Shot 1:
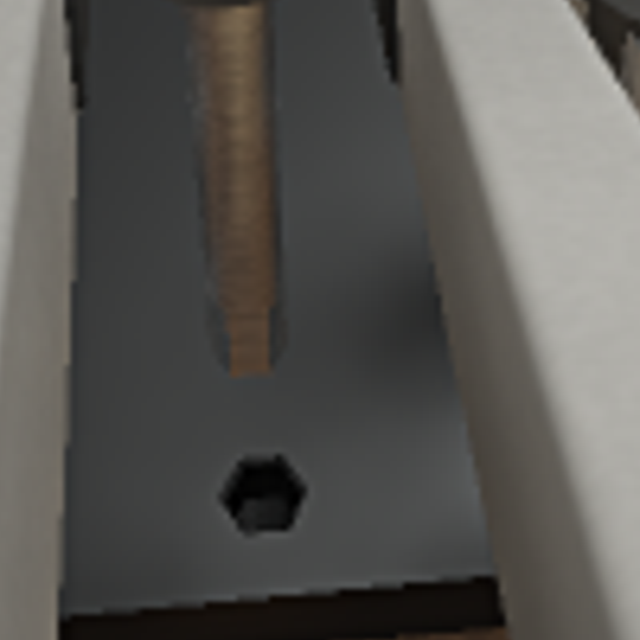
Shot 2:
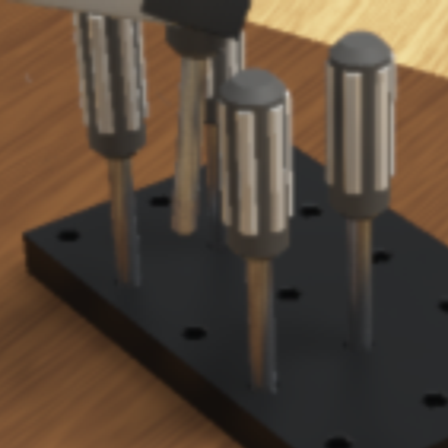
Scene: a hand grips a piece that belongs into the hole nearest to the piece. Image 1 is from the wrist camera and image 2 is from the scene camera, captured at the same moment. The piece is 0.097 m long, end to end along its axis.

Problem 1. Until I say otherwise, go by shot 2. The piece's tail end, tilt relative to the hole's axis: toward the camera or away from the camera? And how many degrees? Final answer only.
3 degrees away

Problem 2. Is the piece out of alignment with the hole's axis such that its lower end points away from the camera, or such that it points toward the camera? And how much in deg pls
3 degrees toward

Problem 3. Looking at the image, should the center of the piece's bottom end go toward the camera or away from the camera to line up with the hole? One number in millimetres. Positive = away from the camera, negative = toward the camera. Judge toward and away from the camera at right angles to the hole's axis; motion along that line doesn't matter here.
0.4

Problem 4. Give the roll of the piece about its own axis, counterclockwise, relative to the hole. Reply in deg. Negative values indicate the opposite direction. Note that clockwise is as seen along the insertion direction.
0

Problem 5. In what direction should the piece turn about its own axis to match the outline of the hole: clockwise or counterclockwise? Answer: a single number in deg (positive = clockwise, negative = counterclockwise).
0

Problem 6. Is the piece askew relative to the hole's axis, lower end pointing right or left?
Left

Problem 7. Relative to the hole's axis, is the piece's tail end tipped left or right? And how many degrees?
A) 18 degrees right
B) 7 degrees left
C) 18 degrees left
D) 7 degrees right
D
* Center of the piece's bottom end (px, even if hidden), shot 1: (249, 349)
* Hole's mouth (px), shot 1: (263, 494)
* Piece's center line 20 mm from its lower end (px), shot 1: (240, 207)
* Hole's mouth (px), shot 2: (194, 331)
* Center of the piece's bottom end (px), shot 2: (184, 229)
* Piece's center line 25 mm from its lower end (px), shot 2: (189, 142)
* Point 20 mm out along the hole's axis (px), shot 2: (190, 269)
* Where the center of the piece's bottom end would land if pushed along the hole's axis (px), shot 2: (190, 332)
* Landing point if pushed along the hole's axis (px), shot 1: (262, 505)
